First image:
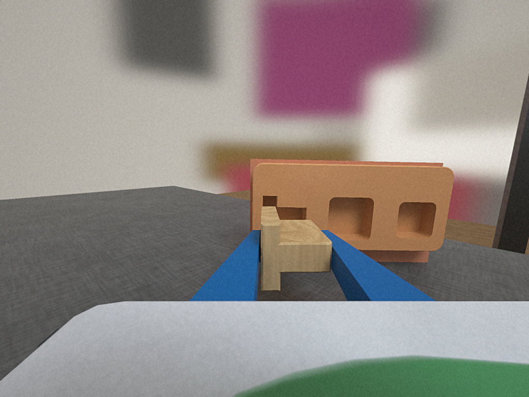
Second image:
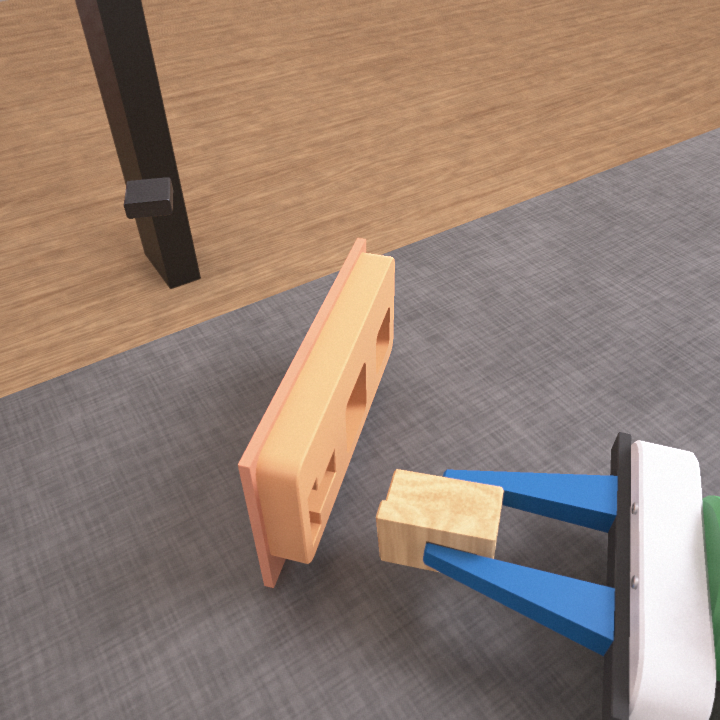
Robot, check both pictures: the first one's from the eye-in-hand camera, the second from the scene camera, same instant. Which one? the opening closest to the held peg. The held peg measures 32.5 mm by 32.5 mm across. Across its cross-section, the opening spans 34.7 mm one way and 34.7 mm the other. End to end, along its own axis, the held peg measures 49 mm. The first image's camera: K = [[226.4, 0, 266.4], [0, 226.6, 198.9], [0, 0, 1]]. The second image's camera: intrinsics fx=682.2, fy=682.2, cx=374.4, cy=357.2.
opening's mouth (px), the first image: (284, 218)
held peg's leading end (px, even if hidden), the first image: (286, 230)
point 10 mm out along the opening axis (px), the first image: (285, 221)
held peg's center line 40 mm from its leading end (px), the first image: (294, 251)
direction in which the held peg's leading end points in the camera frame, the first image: [-0.02, -0.13, 0.99]
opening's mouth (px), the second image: (323, 491)
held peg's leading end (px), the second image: (386, 508)
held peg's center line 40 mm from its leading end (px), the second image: (477, 524)
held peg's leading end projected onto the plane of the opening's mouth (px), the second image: (322, 493)
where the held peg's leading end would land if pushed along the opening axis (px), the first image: (282, 218)
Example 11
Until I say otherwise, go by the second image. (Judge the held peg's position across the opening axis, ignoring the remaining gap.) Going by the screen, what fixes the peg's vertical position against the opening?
Bring it higher
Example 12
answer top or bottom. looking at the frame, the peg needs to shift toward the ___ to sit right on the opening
top
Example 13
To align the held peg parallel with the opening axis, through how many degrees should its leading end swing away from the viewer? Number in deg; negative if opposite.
-2
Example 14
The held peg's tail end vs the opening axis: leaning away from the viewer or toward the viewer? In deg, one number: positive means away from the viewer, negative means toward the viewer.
-2
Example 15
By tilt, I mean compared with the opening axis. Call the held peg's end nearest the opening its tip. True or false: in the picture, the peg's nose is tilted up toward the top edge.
False
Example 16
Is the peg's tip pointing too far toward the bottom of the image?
Yes
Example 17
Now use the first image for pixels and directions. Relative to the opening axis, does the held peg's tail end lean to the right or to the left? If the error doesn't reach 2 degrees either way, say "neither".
neither
